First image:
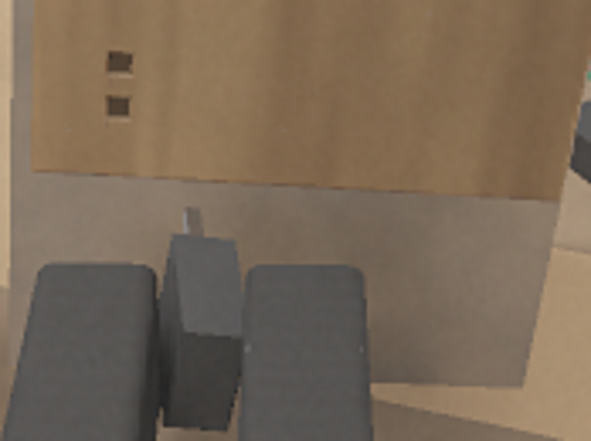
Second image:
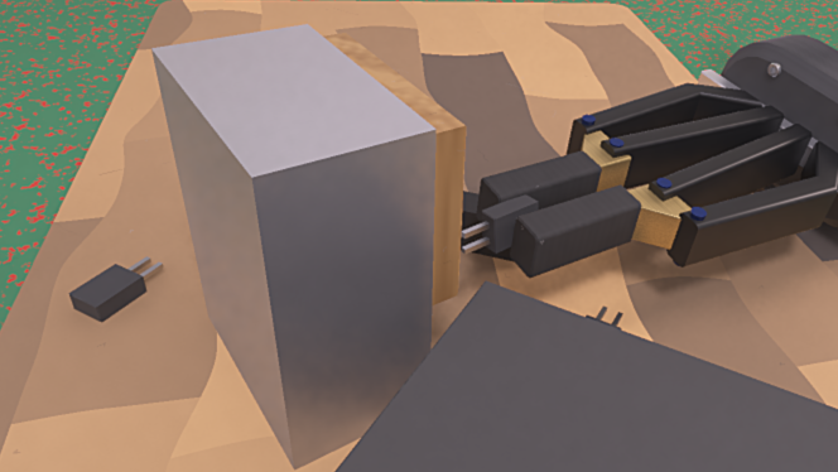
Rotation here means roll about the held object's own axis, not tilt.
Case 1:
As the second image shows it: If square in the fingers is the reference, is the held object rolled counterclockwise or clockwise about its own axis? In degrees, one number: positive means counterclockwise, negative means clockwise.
12
